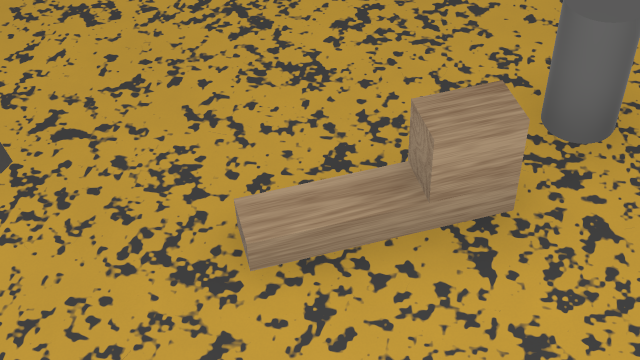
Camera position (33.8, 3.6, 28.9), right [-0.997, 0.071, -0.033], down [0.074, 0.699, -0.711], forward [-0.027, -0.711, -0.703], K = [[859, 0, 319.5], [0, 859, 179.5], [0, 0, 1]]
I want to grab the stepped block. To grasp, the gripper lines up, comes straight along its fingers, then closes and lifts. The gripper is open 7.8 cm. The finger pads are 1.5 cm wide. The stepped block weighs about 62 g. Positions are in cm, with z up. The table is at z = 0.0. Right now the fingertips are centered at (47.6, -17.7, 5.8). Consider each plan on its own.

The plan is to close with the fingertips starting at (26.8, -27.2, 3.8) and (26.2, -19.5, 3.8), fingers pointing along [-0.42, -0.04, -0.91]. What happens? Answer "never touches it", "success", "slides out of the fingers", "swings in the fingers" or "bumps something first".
success

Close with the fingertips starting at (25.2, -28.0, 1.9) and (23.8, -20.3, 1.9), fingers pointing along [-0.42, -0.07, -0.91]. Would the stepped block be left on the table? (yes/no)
no

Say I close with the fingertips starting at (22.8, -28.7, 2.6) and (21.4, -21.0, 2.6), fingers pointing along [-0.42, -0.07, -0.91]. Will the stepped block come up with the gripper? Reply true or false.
false

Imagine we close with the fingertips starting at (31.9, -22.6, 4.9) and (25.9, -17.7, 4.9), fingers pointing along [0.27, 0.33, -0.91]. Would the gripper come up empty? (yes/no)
yes

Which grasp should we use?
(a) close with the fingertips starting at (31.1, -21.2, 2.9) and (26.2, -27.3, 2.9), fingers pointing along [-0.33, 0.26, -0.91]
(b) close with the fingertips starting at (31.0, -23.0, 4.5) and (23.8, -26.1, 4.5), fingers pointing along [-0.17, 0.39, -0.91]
(b)

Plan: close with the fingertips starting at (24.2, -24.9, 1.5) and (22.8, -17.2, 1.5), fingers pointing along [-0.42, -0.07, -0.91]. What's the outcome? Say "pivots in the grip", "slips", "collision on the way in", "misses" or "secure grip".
collision on the way in

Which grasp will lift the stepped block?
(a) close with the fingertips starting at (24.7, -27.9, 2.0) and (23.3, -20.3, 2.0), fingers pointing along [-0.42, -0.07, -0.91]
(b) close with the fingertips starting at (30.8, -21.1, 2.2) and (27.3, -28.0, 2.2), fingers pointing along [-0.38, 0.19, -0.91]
(a)

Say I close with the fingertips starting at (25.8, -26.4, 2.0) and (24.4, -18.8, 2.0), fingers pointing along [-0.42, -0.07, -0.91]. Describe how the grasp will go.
It's held firmly, and lifts cleanly.

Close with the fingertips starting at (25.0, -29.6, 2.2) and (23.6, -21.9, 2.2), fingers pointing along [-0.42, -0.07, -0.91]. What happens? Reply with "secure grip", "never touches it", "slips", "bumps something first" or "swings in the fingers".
secure grip
